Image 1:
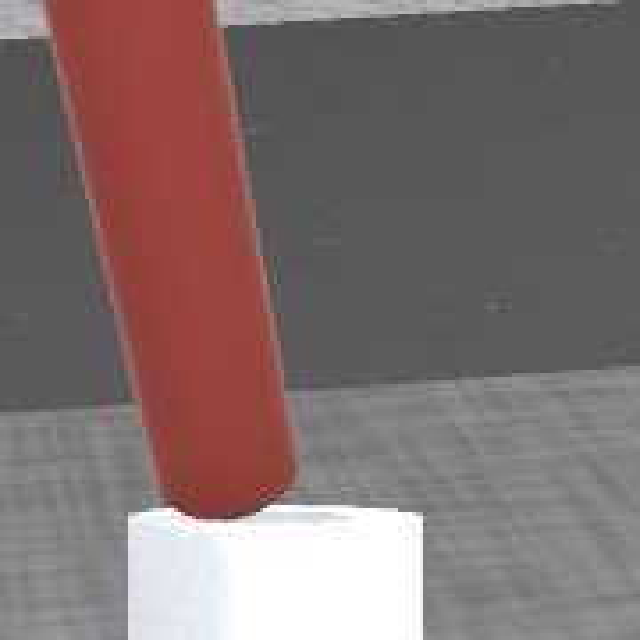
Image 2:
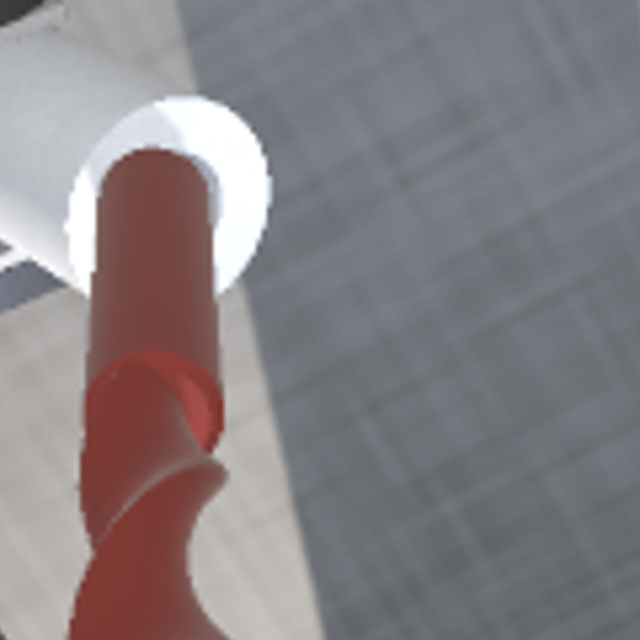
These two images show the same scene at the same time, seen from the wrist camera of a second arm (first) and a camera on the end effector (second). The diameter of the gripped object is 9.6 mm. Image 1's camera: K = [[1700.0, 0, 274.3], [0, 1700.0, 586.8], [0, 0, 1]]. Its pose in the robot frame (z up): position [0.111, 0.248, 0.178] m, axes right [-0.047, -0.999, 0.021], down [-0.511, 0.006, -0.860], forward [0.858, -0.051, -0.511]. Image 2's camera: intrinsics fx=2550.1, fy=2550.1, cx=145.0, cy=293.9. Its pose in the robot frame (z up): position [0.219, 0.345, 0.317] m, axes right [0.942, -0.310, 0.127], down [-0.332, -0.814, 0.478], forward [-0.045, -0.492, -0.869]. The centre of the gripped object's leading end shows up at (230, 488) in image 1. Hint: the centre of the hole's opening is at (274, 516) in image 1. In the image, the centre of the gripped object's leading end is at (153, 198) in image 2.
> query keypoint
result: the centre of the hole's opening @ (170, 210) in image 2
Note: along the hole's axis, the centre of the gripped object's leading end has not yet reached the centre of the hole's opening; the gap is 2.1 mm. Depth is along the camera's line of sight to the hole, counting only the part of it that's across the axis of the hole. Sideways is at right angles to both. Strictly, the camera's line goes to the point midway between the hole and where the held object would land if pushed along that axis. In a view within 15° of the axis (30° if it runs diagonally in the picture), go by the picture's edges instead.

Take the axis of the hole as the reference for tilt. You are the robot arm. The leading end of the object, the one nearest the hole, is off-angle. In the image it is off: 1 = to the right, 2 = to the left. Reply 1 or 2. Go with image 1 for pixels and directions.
1
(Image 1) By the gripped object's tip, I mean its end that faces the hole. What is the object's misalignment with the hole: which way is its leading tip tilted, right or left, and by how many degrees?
Right, 10 degrees
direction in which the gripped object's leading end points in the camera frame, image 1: [0.16, 0.80, 0.57]
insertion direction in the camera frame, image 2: [-0.49, -0.30, 0.81]
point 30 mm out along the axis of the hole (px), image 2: (366, 318)
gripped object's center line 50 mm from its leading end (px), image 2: (153, 429)
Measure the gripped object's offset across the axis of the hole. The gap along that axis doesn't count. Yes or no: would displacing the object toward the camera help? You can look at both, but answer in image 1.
No
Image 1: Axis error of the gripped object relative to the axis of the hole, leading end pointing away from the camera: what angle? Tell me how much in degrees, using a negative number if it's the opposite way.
28
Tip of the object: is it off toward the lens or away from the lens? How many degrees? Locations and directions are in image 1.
Away from the lens, 28°
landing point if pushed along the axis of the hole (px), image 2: (141, 191)
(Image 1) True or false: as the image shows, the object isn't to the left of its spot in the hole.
False
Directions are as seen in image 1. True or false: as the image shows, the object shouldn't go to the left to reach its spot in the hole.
True
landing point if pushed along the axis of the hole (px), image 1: (230, 519)
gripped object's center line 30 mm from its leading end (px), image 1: (138, 47)
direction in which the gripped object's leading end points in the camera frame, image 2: [0.00, -0.34, 0.94]
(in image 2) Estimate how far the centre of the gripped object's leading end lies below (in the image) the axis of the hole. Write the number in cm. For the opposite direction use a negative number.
-0.02
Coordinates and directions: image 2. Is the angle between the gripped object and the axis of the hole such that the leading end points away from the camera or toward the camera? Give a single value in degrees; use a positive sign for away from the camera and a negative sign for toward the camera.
26
